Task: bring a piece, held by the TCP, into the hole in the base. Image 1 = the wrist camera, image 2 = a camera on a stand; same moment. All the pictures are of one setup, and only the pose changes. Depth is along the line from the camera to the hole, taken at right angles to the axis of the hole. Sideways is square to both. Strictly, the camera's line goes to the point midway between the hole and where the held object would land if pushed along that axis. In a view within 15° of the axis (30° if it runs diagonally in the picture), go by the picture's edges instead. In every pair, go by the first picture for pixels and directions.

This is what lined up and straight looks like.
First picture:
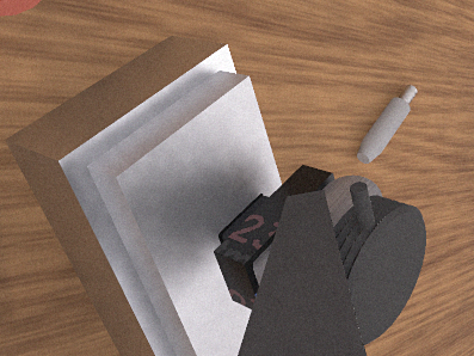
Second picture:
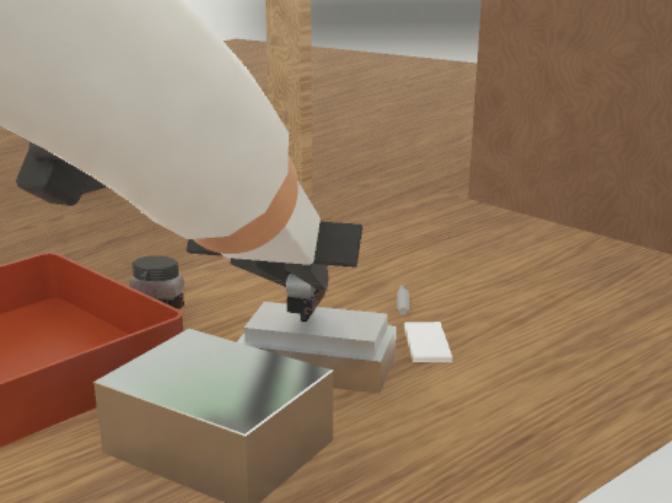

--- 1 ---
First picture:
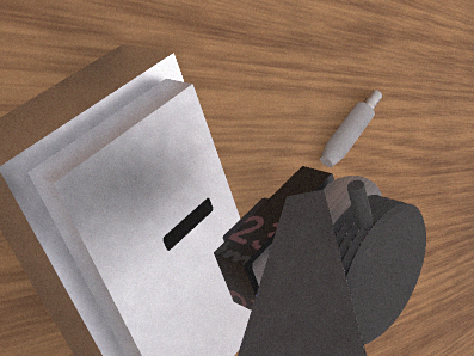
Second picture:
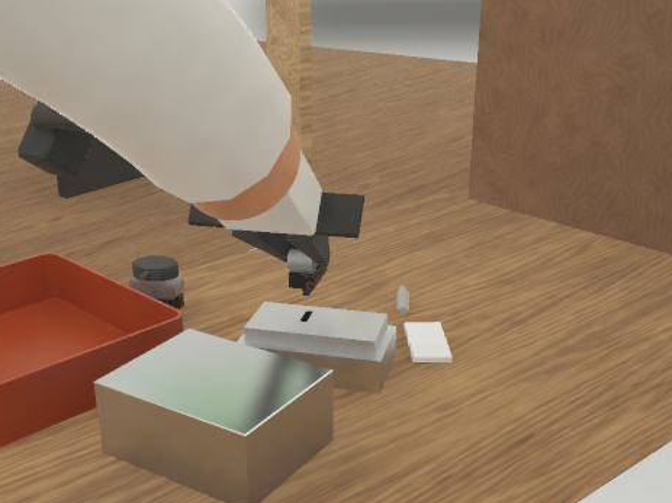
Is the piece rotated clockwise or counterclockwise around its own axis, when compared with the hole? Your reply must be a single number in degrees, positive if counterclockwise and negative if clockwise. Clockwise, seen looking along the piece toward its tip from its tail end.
0

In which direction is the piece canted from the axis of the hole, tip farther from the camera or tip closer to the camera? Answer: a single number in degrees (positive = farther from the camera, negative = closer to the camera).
1

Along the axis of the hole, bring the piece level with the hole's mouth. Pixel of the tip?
(206, 207)

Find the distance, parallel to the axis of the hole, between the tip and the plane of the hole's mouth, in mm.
14.6 mm

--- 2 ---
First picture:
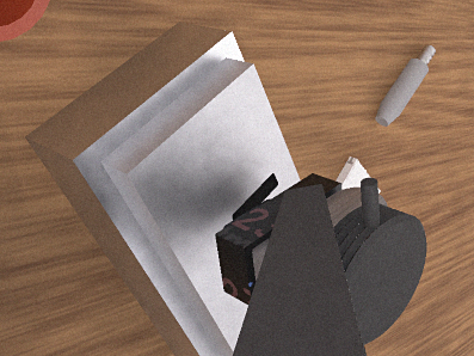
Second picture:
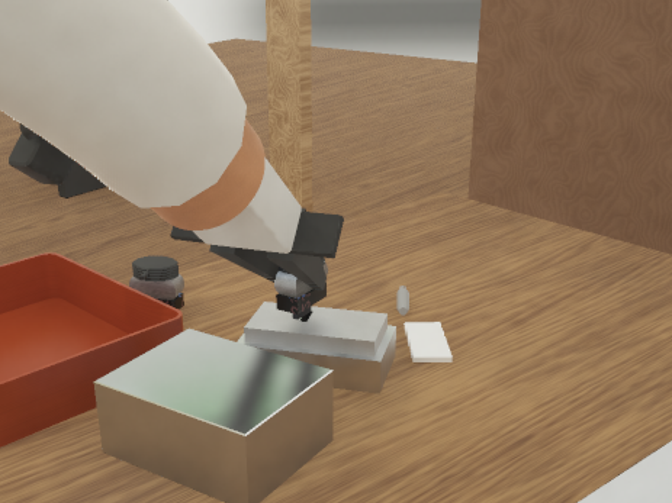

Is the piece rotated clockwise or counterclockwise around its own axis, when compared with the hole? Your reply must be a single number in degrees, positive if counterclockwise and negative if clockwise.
-18

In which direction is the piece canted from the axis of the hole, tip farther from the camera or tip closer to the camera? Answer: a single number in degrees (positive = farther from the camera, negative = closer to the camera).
0

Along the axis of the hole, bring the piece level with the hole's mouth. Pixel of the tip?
(237, 214)

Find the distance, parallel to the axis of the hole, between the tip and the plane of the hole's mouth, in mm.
3.7 mm

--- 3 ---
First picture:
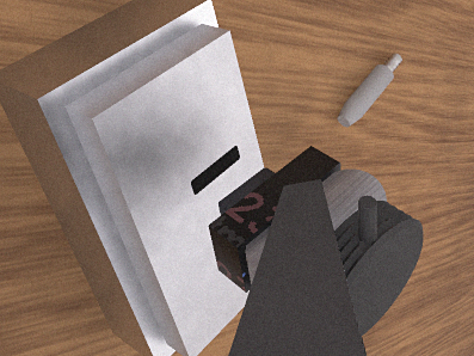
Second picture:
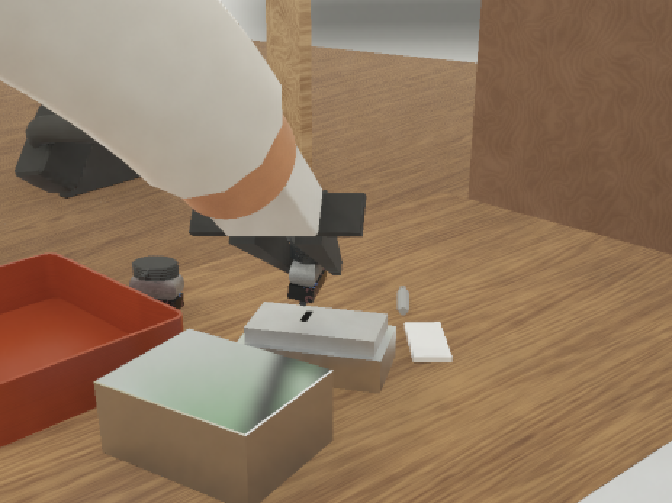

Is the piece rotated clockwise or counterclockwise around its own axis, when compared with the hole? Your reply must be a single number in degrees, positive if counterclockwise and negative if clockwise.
0

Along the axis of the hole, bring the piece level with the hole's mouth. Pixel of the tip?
(210, 175)

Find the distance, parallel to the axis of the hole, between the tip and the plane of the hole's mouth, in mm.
12.0 mm

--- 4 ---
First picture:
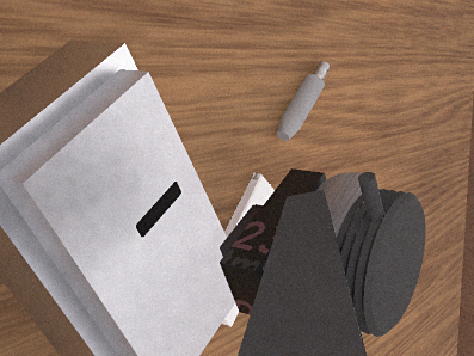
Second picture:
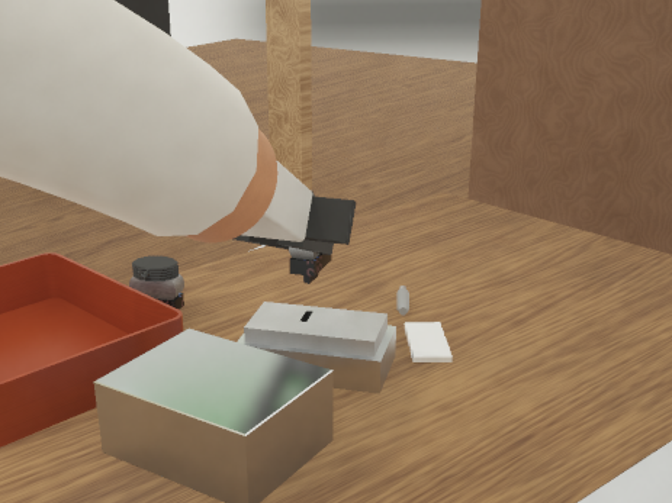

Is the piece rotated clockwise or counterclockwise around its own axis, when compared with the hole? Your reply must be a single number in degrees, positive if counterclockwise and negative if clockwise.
-4

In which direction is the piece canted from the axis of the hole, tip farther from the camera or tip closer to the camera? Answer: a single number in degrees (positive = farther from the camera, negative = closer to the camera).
-1

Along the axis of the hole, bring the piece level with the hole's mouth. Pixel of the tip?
(166, 213)

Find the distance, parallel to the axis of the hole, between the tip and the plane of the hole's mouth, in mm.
24.9 mm
